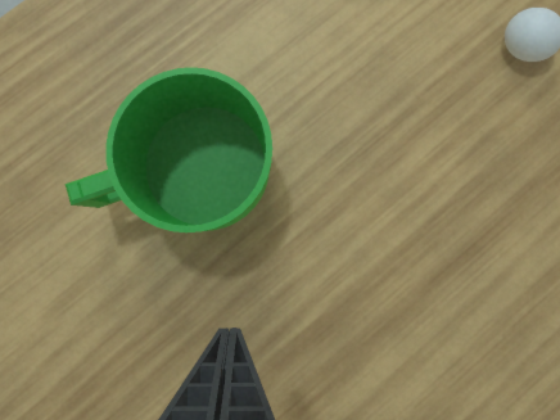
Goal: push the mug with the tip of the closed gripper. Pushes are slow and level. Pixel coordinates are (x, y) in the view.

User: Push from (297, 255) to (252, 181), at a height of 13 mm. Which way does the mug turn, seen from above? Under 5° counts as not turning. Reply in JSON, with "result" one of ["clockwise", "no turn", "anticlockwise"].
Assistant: {"result": "anticlockwise"}
